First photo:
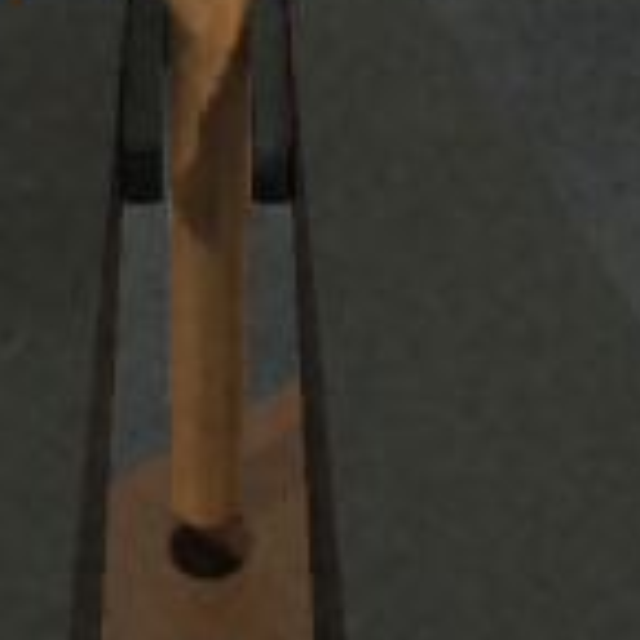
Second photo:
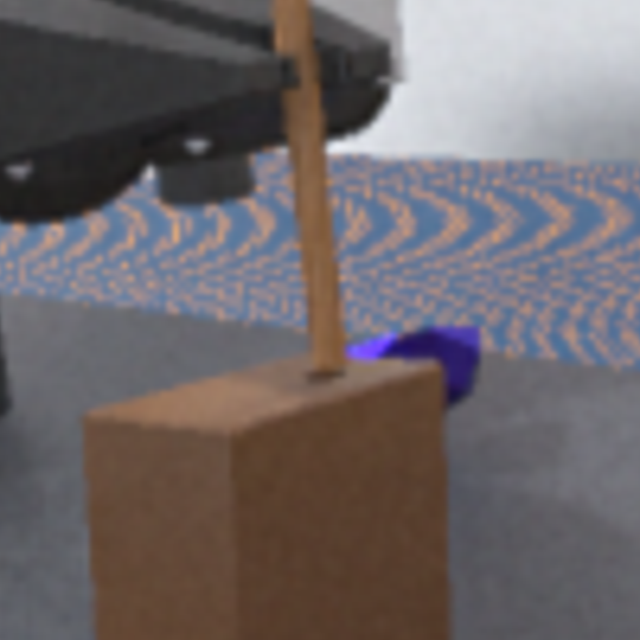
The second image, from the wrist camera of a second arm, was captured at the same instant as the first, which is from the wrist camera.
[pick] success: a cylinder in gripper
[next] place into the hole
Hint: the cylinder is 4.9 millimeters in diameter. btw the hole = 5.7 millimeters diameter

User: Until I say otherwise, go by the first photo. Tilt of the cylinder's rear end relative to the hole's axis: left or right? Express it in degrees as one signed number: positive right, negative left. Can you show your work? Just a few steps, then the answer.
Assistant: Tip at (207, 504)
30 mm back along its center line: (207, 160)
If it were straight, that would be at (170, 162)
The difference has a component of 36.6 px right
At about 16.03 px/mm, that's 36.6 / 16.03 = 2.3 mm
Its rear end leans asin(2.3 / 30) = 4° that way, so its tip points left
Final answer: 4

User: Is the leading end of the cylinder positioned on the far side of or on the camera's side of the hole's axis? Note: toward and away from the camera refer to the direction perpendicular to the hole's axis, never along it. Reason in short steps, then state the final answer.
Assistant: The first photo: tip at (207, 504), hole at (209, 543)
The second photo: tip at (330, 367), hole at (324, 375)
Let g be the gap along the axis, d the offset away from the first photo's camera, and s the offset to the right in the first photo
s ≈ 0.1 mm
In the first photo it looks 2.6 mm out along the axis: 0.67 g + 0.75 d = 2.6
In the second photo it looks 1.1 mm out along the axis: 0.98 g - 0.16 d - 0.08 s = 1.1
Solving: g = 1.5 mm, d = 2.1 mm
Final answer: far side
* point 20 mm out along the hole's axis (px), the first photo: (186, 326)
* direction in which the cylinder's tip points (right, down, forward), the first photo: [0.00, 0.86, 0.51]
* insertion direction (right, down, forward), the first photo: [0.08, 0.86, 0.51]
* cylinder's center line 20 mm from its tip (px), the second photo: (314, 222)
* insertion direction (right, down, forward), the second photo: [0.04, 0.98, 0.18]
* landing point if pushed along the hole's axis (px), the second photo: (331, 378)
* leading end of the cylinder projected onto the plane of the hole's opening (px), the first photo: (208, 518)

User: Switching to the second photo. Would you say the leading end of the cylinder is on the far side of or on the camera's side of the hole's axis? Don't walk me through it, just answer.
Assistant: camera's side

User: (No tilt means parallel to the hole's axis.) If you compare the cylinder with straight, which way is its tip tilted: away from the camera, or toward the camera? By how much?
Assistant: Away from the camera, 2 degrees
